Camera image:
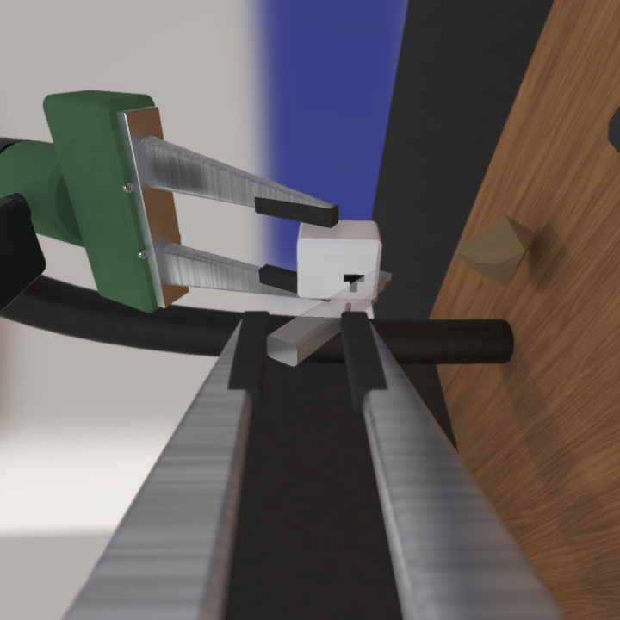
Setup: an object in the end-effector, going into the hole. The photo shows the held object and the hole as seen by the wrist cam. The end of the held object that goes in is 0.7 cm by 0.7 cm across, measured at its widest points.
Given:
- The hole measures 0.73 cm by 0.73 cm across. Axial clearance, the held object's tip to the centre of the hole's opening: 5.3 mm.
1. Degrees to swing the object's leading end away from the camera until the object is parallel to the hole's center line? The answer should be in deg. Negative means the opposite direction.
-14

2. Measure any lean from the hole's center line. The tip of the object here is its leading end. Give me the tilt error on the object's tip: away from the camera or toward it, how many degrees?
Away from the camera, 14°
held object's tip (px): (382,279)
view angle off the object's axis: 30 degrees
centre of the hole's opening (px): (353,283)

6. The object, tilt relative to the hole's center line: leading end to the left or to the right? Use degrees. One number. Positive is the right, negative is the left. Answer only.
29

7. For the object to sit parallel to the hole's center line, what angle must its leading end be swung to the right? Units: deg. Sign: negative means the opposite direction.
-29
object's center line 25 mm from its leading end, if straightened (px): (389,316)
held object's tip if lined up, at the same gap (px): (354,290)

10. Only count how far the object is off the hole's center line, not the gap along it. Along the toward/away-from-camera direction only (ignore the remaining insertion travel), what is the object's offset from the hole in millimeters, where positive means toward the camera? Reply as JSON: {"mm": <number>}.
{"mm": 2.7}

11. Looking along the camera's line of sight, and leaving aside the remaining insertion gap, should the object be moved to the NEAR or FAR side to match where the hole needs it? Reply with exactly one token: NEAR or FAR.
FAR

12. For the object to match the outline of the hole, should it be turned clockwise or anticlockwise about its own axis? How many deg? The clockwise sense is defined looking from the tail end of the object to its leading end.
1 degree clockwise
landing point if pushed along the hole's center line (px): (381,273)
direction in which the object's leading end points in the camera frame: [0.55, -0.35, 0.75]
